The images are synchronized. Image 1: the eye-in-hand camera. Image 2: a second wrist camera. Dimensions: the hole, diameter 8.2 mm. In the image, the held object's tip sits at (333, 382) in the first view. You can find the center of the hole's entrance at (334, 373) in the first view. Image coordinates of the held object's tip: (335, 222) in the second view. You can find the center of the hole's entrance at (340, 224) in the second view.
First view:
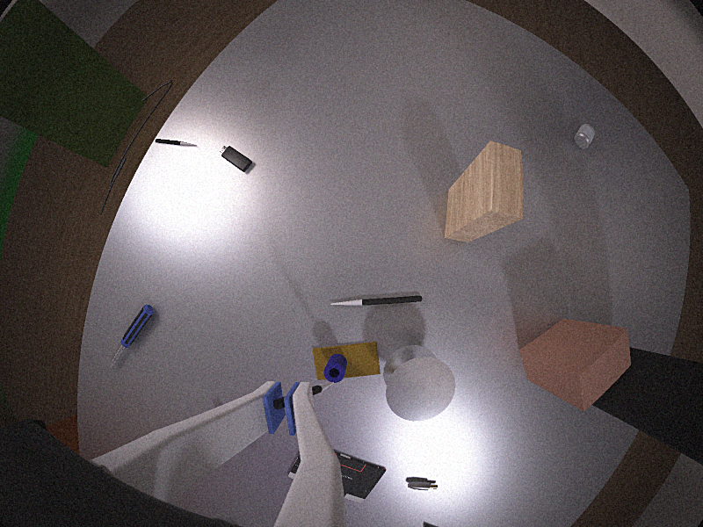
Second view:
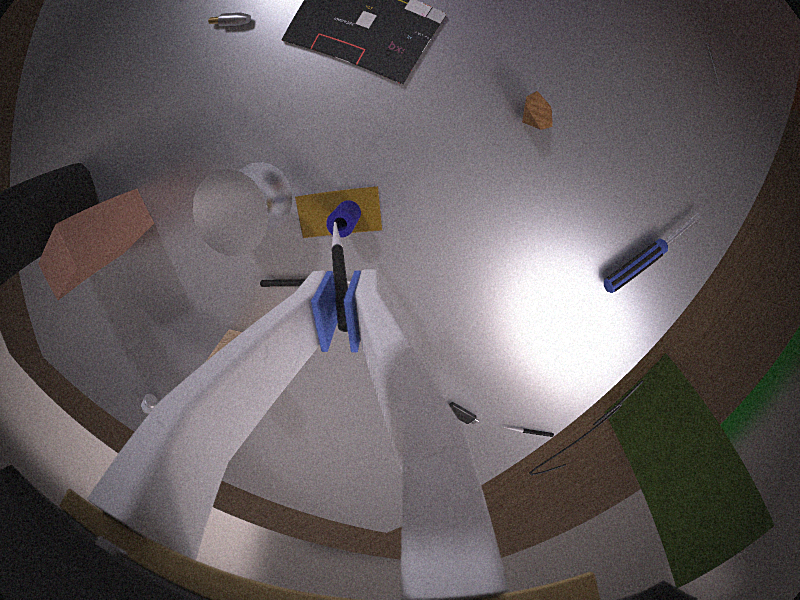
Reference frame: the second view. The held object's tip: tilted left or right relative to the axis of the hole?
left

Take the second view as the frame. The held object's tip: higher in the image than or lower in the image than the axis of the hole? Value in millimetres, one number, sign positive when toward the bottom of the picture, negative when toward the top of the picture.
-4.0

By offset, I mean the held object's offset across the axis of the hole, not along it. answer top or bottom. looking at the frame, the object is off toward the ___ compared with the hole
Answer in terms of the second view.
top

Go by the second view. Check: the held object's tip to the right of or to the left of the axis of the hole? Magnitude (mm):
left, 0.3 mm

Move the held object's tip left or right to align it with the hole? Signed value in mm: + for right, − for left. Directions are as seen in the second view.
0.3

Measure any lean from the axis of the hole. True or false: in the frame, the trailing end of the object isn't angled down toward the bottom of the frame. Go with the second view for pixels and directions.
False

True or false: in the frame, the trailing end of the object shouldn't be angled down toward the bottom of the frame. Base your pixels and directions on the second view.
True
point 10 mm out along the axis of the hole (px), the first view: (332, 377)
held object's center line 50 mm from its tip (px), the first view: (302, 395)
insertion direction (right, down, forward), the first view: [0.05, 0.06, 1.00]
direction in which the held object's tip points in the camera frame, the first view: [0.29, 0.25, 0.93]
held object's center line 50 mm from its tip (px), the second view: (340, 278)
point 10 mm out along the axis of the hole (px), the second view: (336, 229)
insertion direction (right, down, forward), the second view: [0.02, -0.52, 0.86]
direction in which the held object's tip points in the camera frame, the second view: [-0.21, -0.67, 0.71]
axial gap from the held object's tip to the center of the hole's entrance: 10.9 mm
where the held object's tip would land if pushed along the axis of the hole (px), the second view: (339, 217)
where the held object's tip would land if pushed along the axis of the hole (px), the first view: (334, 377)
